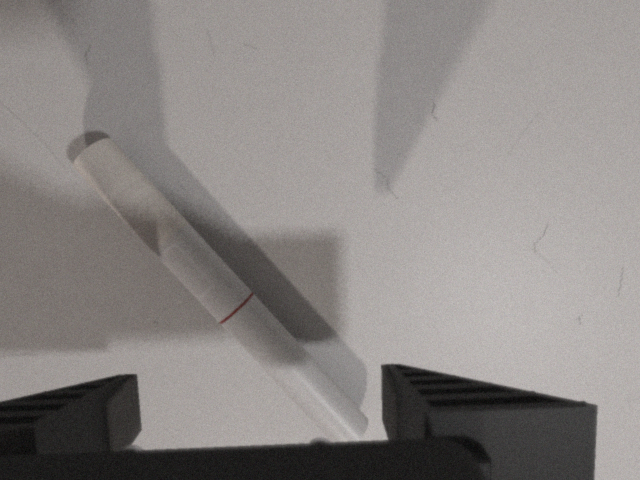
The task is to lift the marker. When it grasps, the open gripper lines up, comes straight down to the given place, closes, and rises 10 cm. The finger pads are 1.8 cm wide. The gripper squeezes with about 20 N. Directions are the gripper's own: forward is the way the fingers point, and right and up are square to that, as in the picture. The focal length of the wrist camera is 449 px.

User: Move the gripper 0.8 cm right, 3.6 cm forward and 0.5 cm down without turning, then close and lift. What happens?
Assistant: It's held firmly, and lifts cleanly.

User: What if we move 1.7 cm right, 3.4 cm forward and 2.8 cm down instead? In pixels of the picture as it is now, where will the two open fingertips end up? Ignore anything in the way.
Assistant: (224, 427) and (413, 420)

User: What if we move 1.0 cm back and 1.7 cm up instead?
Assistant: (121, 357) and (385, 347)
